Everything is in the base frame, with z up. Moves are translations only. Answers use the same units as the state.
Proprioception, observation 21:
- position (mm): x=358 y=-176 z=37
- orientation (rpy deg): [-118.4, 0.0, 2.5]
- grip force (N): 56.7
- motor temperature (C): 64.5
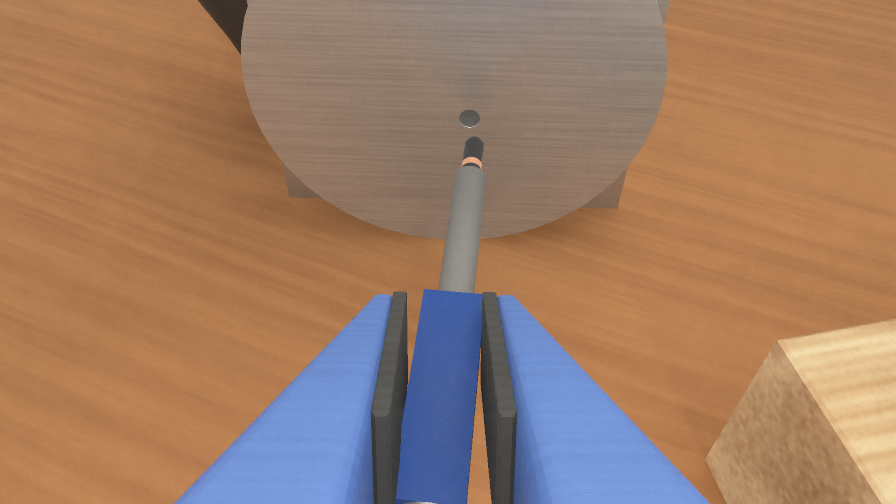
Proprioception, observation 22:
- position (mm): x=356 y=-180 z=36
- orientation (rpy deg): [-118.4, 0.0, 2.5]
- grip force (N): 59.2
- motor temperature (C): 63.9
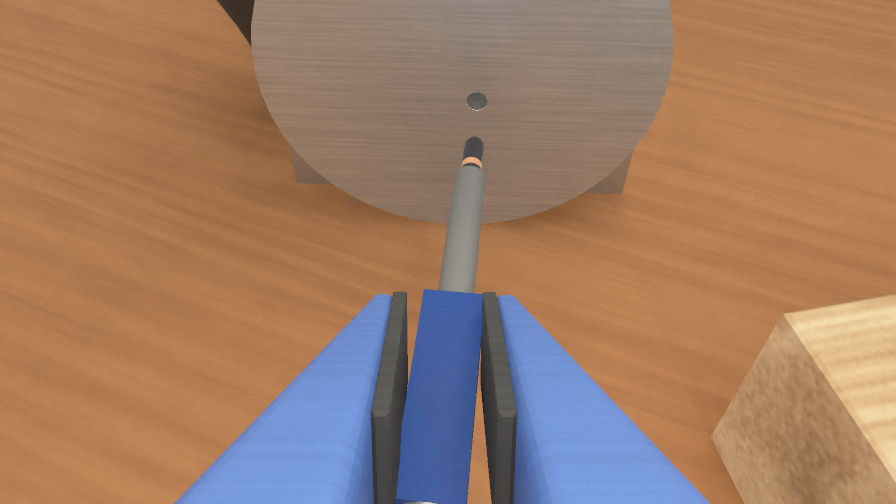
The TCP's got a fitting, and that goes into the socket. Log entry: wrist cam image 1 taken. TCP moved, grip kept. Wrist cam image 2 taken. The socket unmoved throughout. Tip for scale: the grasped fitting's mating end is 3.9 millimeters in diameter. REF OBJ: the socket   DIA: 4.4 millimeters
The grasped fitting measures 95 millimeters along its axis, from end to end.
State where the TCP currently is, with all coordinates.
x=356 y=-180 z=36
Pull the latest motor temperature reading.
63.9 C
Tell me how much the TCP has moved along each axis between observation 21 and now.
x=-2 y=-4 z=-1
